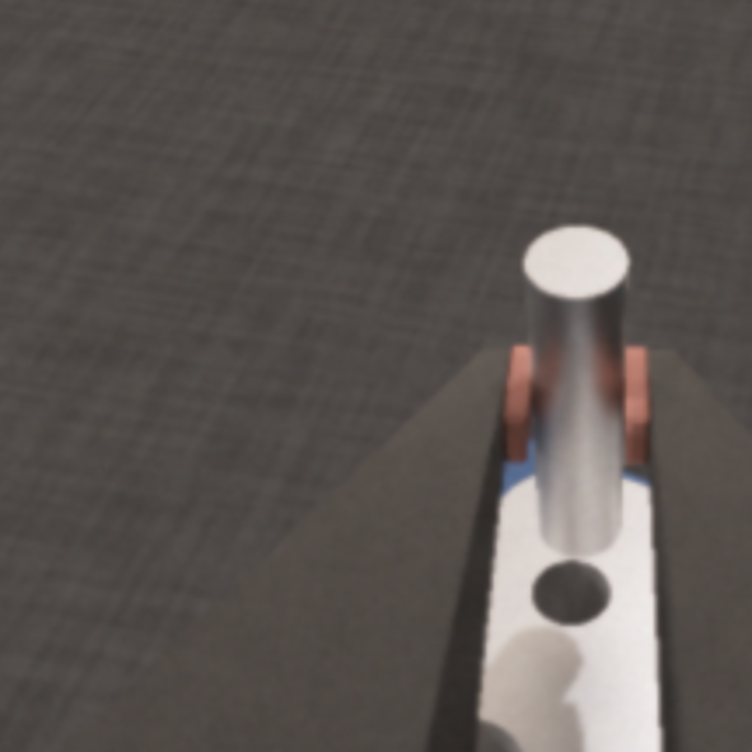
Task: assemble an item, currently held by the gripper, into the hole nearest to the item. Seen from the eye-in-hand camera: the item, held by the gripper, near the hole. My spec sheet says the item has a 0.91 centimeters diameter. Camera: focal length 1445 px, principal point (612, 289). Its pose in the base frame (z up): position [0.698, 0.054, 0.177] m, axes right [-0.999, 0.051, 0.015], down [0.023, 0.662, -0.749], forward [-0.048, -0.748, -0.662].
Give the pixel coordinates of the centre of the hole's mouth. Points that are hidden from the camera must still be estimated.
(571, 592)

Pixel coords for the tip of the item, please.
(580, 523)

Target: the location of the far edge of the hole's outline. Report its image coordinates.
(571, 560)

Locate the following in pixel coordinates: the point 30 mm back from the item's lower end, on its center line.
(577, 327)

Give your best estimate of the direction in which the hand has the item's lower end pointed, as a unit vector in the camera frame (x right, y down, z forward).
[-0.01, 0.72, 0.70]

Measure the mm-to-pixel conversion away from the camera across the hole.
7.2

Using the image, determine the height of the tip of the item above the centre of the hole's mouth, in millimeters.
13.9 mm

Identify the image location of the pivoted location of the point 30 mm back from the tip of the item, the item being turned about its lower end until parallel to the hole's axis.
(579, 317)

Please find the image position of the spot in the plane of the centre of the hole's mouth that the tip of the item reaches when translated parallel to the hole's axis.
(580, 601)

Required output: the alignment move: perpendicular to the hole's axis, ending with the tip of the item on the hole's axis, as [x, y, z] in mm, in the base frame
[1.0, -1.3, 0.0]

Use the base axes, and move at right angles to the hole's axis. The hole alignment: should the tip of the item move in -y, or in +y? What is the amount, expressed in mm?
-y, 1.3 mm

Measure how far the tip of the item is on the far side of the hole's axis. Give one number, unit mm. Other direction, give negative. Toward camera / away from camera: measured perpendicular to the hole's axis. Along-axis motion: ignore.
-1.2

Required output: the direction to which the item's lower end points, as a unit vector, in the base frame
[-0.01, -0.05, -1.00]

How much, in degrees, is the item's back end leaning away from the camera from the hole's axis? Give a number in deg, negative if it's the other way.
-3

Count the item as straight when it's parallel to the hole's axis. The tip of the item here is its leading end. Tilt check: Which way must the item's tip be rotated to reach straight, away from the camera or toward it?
The tip must be rotated 3° toward the camera.

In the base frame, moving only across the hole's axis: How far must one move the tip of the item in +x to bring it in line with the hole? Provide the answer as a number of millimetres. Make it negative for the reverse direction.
1.0
